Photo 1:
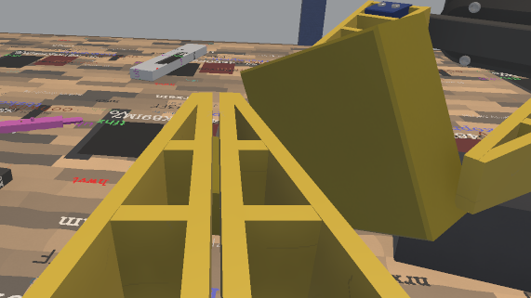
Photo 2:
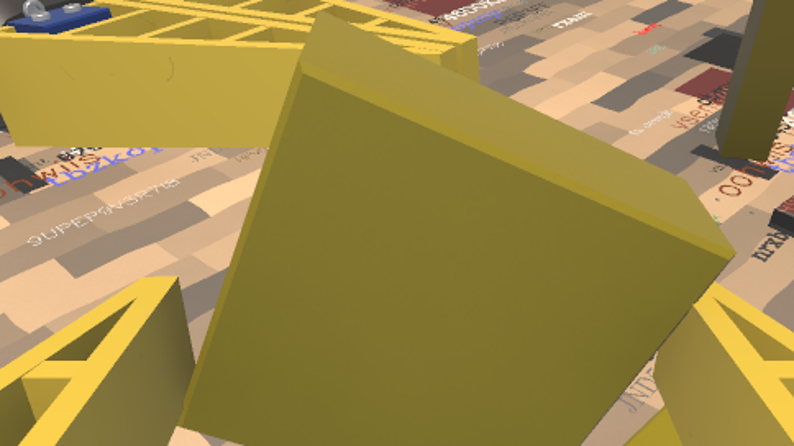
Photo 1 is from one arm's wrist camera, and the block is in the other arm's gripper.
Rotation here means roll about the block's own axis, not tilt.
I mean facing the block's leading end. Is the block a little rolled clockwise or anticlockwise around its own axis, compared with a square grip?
Anticlockwise
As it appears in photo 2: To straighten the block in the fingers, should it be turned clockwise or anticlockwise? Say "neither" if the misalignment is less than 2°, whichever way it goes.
Anticlockwise
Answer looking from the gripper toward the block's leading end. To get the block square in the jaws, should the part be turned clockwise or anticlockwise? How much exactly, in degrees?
Anticlockwise, 24°
